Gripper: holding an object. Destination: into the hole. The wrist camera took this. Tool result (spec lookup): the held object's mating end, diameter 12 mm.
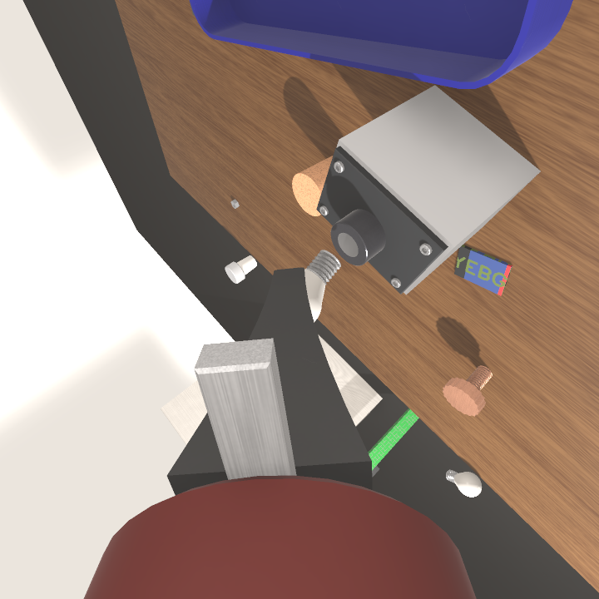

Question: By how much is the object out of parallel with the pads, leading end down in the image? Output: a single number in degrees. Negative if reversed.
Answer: -31

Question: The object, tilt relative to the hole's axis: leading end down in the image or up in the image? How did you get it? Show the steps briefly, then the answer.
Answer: Leading end at [331, 258]
10 mm back along its center line: [317, 274]
If it were straight, that would be at [315, 270]
The difference has a component of 5.3 px down in the image
At about 2.26 px/mm, that's 5.3 / 2.26 = 2.3 mm
Its tail end leans asin(2.3 / 10) = 13° that way, so its leading end points up in the image
Answer: up

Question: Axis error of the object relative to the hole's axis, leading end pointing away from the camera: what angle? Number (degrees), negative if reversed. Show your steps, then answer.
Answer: Leading end at [331, 258]
10 mm back along its center line: [317, 274]
If it were straight, that would be at [315, 270]
The difference has a component of 1.8 px farther from the camera
At about 1.02 px/mm, that's 1.8 / 1.02 = 1.8 mm
Its tail end leans asin(1.8 / 10) = 10° that way, so its leading end points closer to the camera
Answer: -10

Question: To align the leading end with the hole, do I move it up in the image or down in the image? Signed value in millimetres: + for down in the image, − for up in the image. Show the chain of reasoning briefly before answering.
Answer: Leading end at [331, 258], hole at [347, 245]
Gap along the axis ≈ 11.3 mm
Pushed straight in, it lands at [348, 245]
Its miss has a component of 0.7 px down in the image
Scale that way ≈ 2.17 px/mm
Offset = 0.7 / 2.17 = 0.3 mm
Answer: -0.3

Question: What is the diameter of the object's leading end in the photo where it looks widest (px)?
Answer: 26

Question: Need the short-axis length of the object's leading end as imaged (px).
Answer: 8

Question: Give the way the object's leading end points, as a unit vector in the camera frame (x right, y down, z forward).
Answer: [0.62, -0.76, 0.19]
